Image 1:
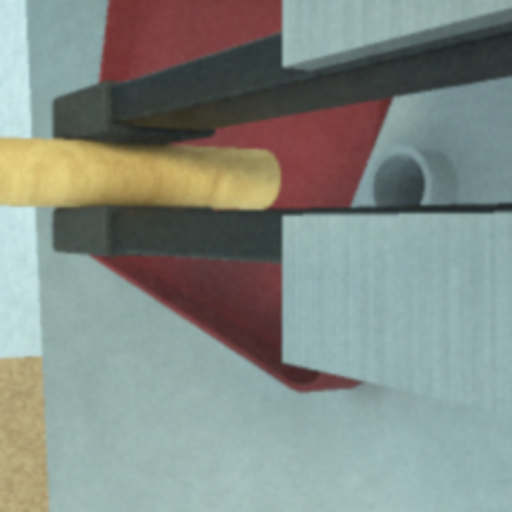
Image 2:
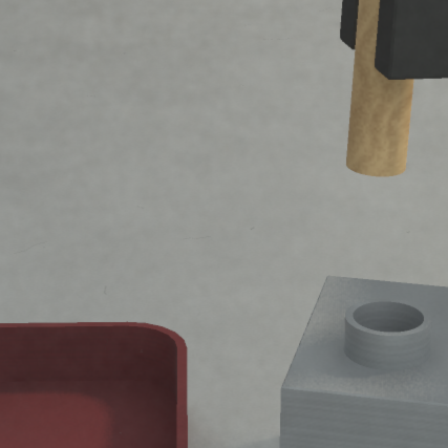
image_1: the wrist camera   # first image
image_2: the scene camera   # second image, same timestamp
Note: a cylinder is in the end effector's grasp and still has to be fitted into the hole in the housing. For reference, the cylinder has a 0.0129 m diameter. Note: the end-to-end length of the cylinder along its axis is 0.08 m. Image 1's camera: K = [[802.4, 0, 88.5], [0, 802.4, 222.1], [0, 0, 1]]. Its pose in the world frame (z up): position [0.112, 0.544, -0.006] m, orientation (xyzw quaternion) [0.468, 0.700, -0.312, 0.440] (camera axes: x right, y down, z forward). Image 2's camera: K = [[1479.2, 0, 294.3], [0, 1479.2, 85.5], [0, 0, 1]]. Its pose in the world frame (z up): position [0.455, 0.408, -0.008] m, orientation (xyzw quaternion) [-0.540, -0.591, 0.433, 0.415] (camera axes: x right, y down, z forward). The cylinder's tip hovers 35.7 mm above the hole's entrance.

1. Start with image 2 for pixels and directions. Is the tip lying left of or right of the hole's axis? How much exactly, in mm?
4.1 mm left

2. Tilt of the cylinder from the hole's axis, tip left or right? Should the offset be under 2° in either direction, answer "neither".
left

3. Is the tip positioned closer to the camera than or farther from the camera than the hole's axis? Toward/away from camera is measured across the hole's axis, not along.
closer

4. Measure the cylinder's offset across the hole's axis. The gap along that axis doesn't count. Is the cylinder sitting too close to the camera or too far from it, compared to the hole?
Too close

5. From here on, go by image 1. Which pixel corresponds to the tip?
(261, 179)

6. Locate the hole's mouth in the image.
(397, 187)

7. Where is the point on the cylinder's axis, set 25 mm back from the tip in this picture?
(164, 176)

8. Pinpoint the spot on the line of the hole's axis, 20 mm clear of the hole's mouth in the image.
(330, 183)

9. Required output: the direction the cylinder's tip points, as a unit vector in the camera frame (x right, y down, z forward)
[0.89, 0.00, 0.45]

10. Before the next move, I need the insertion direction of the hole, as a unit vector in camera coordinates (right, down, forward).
[0.91, 0.02, 0.42]

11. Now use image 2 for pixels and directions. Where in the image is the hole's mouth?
(388, 316)

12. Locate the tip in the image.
(375, 166)

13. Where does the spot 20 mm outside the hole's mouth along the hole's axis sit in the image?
(392, 232)

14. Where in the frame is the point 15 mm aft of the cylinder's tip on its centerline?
(381, 99)

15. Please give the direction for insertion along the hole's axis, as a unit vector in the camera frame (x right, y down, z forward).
[-0.02, 0.96, 0.28]

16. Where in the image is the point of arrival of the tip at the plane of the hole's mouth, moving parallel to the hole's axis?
(369, 318)

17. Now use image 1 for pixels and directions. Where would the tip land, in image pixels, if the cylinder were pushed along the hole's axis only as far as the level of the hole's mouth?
(383, 186)

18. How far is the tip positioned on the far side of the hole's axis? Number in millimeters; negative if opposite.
+4.3
